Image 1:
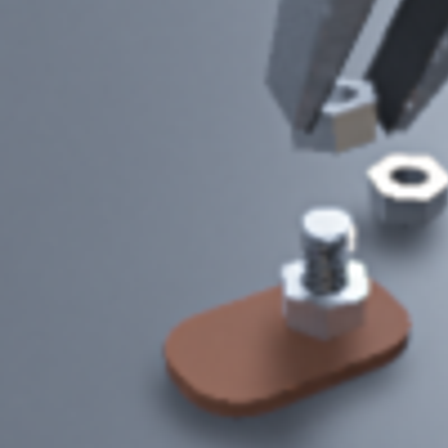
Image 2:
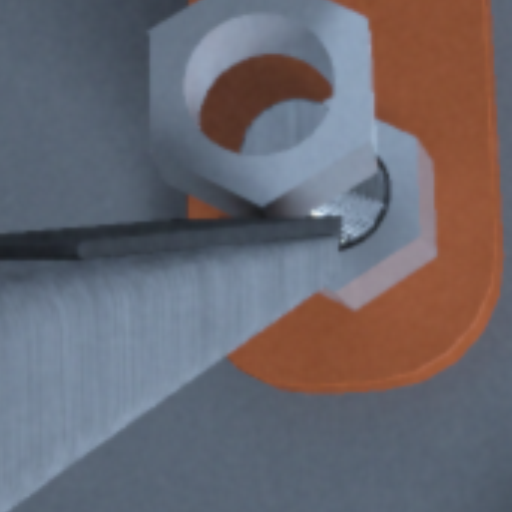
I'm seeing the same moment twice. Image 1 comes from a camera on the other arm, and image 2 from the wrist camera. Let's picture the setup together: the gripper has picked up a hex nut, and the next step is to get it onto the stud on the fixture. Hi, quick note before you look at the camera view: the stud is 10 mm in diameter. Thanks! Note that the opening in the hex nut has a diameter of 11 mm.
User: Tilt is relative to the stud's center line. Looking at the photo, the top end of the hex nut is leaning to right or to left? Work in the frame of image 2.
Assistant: right
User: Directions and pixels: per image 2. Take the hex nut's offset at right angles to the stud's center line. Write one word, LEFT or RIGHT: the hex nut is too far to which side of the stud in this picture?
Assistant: RIGHT
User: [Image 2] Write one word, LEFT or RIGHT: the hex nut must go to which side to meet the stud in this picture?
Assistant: LEFT
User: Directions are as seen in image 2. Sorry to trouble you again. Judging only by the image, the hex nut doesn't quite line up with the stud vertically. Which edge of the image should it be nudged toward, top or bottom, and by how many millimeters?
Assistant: Top, 3 mm
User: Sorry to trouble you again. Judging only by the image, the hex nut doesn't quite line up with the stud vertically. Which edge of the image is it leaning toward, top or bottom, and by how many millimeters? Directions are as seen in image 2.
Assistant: Bottom, 3 mm
